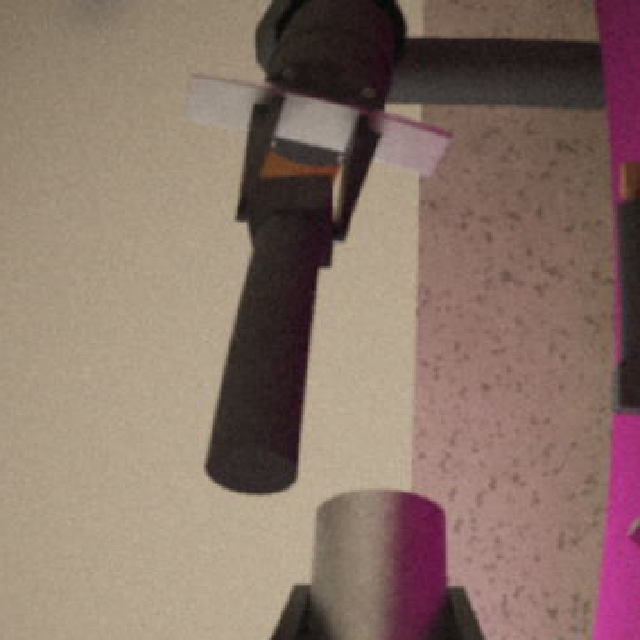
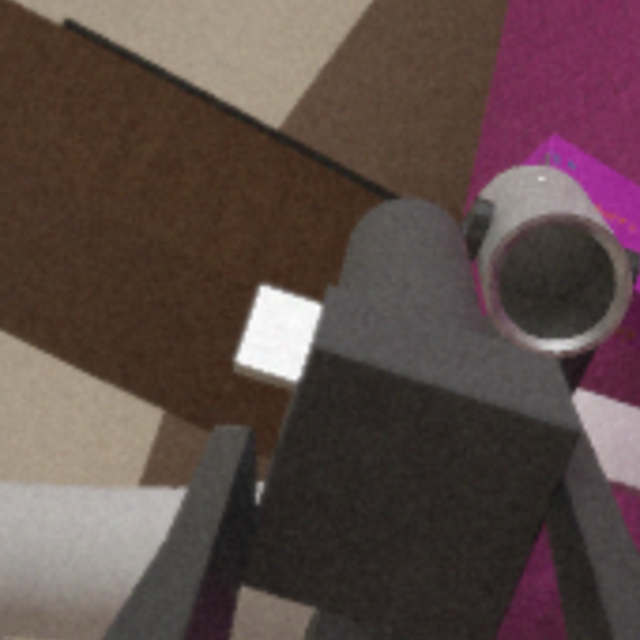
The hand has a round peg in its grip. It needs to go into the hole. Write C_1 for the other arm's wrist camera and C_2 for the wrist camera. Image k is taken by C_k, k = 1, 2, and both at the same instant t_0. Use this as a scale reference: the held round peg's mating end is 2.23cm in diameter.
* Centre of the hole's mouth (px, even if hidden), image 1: [380, 519]
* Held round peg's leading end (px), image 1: [251, 472]
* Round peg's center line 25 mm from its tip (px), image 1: [262, 390]
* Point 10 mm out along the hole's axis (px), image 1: [381, 480]
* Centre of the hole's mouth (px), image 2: [558, 286]
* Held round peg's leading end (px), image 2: [407, 257]
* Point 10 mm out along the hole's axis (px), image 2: [564, 300]
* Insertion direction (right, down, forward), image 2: [-0.03, -0.31, 0.95]
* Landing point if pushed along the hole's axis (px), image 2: [407, 243]
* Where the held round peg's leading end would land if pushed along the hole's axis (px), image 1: [245, 514]
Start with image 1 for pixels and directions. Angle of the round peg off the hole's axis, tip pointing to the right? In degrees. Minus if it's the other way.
1
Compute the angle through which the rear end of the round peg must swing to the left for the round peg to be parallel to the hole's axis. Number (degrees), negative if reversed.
-1
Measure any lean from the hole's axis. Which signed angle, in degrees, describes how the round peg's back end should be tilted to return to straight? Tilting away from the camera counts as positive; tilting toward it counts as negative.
-2°
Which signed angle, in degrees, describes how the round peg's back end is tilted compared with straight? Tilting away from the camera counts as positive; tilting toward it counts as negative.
+2°
